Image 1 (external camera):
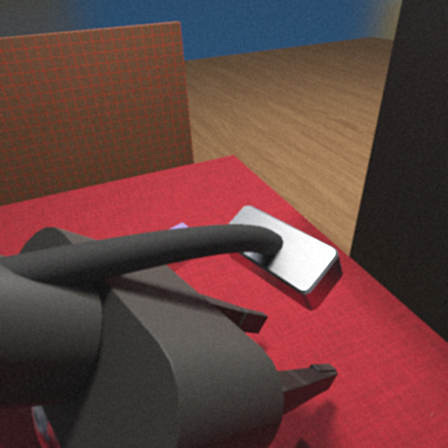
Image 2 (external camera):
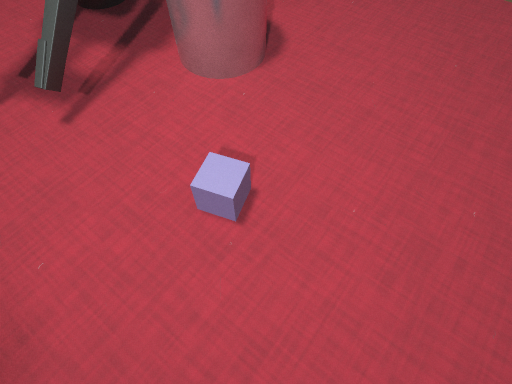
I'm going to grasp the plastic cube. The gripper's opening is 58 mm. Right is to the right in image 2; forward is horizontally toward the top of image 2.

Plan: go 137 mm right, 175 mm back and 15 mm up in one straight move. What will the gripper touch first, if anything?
Nothing
